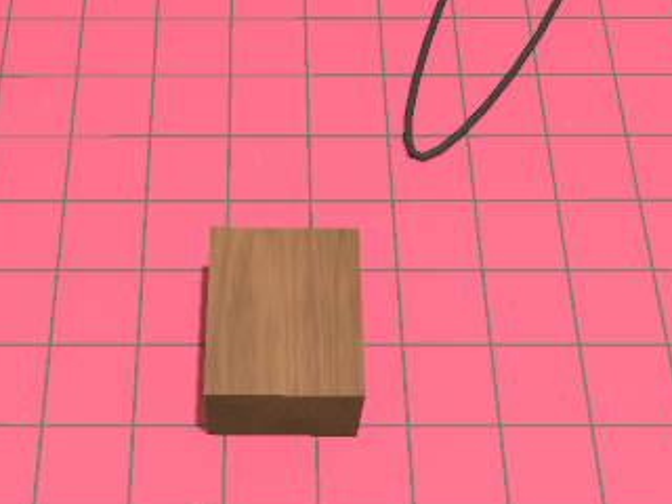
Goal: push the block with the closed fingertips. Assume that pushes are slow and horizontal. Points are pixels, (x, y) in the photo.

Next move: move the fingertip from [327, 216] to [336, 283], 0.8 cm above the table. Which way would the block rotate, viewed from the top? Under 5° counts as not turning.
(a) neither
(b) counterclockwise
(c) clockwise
c
